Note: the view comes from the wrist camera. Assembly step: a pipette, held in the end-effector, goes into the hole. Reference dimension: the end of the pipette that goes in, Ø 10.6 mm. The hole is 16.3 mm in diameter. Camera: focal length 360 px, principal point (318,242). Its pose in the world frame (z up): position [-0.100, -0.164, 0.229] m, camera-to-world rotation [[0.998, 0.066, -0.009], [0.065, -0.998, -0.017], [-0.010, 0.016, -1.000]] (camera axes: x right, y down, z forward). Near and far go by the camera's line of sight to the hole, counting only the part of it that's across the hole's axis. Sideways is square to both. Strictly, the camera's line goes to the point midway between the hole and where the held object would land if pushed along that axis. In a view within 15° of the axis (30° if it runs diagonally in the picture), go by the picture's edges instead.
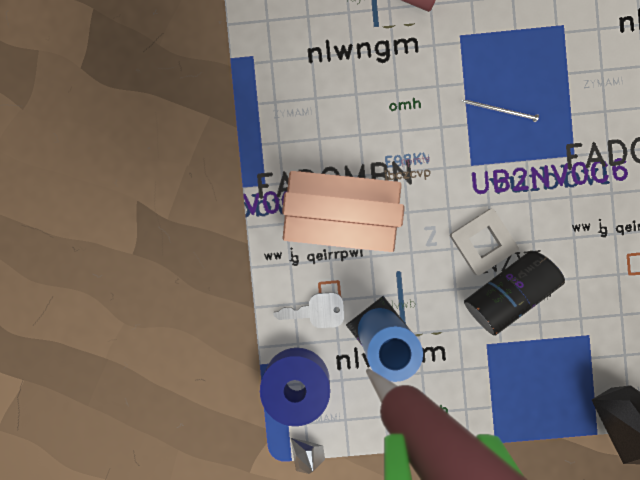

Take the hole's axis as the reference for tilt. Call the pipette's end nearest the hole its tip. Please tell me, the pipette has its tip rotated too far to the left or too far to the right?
Too far to the left.
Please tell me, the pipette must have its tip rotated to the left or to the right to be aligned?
To the right.
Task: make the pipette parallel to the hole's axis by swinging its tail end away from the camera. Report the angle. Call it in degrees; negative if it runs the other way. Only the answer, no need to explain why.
2.2
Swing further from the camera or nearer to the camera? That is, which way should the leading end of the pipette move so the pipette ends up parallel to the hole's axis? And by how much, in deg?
Nearer, 2.2 degrees
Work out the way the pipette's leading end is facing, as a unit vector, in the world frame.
[-0.11, -0.11, -0.99]
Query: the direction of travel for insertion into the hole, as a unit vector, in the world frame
[0.00, 0.00, -1.00]
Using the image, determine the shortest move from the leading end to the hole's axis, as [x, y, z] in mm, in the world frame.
[16.5, 0.3, 0.0]
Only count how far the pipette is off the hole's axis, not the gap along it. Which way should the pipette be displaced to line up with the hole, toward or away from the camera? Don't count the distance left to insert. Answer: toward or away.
away
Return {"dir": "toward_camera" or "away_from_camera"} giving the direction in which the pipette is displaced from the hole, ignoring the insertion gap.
{"dir": "toward_camera"}
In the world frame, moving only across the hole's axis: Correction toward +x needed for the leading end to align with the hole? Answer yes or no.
Yes
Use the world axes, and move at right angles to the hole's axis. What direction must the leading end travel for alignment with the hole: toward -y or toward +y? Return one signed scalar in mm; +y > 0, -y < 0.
0.3
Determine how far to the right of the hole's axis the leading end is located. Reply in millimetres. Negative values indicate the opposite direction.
-14.5
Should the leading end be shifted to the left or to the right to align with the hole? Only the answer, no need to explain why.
Right
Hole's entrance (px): (395,354)
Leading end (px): (368,371)
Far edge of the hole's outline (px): (402,368)
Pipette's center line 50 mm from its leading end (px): (410,417)
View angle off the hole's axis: 21.1 degrees
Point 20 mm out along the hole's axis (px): (404,369)
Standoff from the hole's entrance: 24.7 mm
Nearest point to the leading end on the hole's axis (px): (406,373)
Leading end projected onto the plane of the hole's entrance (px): (361,352)
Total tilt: 8.9 degrees
